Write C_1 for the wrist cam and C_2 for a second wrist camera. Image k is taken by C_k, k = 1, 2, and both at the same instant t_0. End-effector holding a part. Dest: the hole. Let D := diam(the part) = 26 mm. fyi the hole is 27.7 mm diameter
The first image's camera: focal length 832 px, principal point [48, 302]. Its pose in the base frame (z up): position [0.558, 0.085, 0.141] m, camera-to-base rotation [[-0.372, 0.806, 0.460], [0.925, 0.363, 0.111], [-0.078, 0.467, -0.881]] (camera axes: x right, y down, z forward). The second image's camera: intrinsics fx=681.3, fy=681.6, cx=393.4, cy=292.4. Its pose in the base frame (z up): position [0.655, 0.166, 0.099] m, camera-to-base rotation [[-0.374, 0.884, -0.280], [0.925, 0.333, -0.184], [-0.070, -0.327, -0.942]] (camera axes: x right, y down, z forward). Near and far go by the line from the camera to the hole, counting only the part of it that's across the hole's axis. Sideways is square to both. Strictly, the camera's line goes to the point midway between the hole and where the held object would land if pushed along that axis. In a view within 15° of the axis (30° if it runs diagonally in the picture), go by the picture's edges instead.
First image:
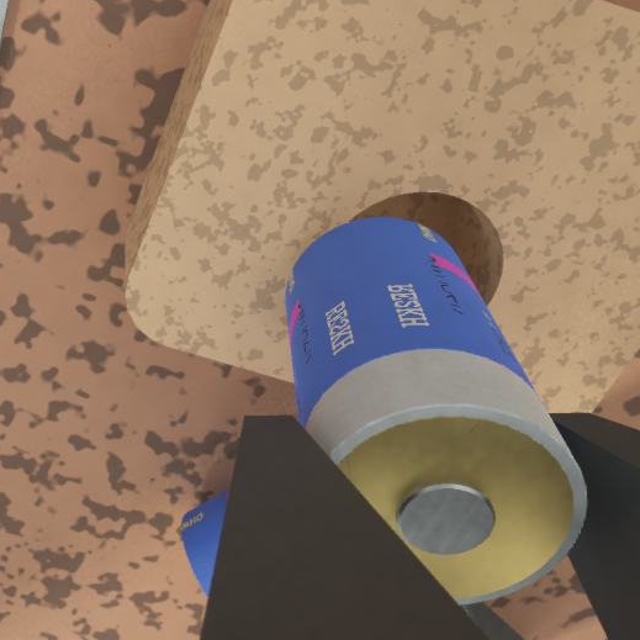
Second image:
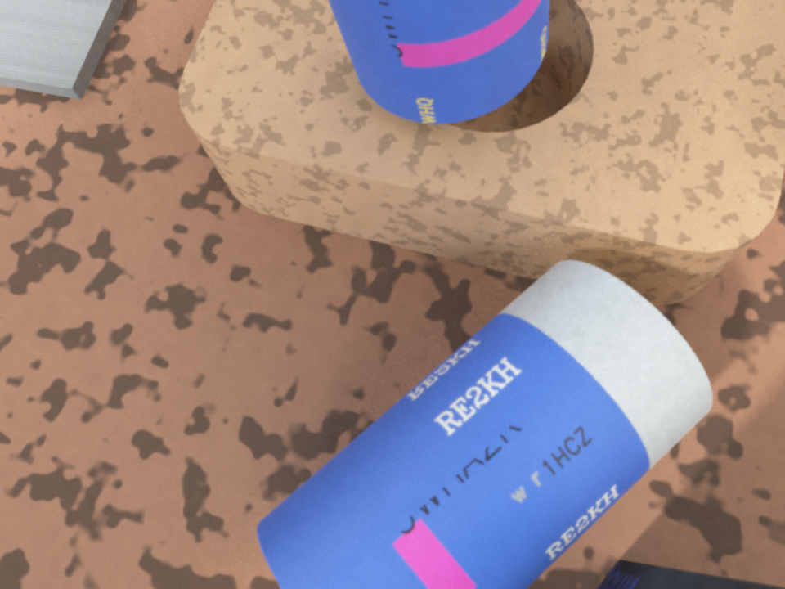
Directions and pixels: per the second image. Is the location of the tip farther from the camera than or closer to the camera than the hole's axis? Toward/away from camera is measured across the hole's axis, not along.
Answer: Closer

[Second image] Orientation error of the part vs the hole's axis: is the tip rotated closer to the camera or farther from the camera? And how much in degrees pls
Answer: Closer, 0.2°

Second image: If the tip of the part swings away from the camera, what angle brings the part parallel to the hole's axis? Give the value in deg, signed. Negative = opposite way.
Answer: +0.2

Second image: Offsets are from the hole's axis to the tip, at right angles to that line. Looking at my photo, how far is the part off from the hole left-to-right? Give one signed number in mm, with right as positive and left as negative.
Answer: -5.9 mm

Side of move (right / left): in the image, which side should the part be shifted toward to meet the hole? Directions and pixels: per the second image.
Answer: Right

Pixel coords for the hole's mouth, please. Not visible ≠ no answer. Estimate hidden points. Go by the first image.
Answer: [408, 275]

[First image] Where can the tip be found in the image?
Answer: [373, 295]

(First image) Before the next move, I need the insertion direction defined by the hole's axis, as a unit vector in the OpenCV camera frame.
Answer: [0.08, -0.47, 0.88]

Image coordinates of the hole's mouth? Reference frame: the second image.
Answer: [491, 45]

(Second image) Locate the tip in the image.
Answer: [448, 41]

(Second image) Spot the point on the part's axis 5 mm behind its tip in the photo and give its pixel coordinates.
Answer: [443, 14]

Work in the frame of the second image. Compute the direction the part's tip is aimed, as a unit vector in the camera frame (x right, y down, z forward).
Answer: [0.19, 0.33, 0.92]

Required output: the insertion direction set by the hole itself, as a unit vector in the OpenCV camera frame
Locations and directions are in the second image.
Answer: [0.07, 0.33, 0.94]

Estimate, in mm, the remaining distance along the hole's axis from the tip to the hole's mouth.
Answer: 3.5 mm

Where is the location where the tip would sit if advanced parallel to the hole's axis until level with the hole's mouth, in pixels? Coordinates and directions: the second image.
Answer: [448, 58]

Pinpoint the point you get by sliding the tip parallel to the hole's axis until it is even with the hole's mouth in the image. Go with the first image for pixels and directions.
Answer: [367, 285]

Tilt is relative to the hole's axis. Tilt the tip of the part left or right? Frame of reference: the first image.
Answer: Left

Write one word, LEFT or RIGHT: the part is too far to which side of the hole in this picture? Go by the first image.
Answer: LEFT
